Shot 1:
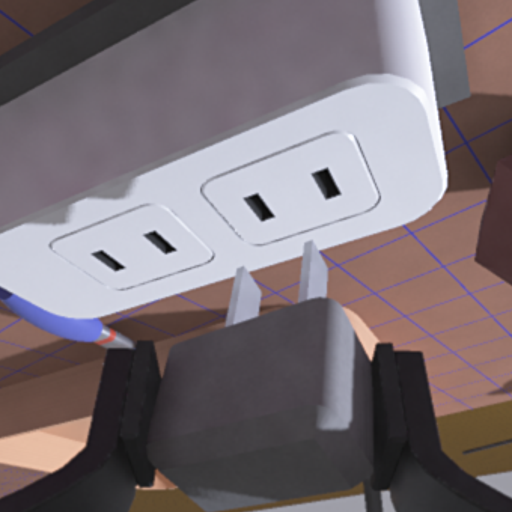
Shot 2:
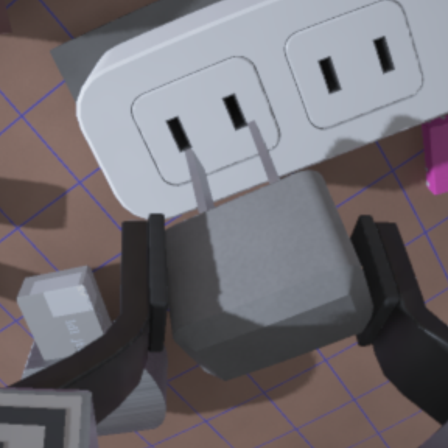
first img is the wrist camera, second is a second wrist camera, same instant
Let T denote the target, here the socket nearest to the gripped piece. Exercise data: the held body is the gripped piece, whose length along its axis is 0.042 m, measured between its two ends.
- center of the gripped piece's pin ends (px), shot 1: (281, 267)
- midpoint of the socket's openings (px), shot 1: (292, 196)
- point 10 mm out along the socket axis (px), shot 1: (296, 247)
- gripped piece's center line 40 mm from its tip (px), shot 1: (256, 466)
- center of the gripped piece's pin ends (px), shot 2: (224, 145)
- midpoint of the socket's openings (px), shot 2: (206, 123)
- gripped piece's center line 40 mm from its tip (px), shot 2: (279, 329)
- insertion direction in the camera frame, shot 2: [0.09, -0.46, 0.89]
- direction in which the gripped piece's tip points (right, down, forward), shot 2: [-0.07, -0.73, 0.67]
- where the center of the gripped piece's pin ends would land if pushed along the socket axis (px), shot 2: (219, 123)
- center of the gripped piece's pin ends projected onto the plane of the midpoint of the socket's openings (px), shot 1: (277, 197)

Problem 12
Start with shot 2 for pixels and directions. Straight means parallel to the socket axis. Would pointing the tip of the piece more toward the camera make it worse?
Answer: Yes

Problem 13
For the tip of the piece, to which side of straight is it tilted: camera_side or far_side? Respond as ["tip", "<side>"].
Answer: ["tip", "camera_side"]

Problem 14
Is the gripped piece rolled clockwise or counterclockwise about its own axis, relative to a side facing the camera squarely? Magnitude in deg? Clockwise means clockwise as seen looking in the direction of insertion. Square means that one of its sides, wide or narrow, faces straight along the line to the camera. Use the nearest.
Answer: counterclockwise, 9°

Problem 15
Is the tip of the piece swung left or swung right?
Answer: It's swung left.

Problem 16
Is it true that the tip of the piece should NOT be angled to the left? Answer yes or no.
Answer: yes

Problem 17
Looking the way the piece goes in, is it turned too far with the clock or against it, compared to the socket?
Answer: Against it

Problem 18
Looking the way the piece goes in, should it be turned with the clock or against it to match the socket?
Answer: With it

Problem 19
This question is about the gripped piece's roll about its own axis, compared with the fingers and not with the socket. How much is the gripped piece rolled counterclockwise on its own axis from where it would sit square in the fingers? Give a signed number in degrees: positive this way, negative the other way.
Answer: 28

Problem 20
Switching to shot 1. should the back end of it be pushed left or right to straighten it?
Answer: right

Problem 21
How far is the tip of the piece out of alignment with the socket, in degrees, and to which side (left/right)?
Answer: 7 degrees, right

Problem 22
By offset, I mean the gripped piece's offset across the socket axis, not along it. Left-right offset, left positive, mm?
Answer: 3 mm

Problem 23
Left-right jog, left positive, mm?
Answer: -3 mm
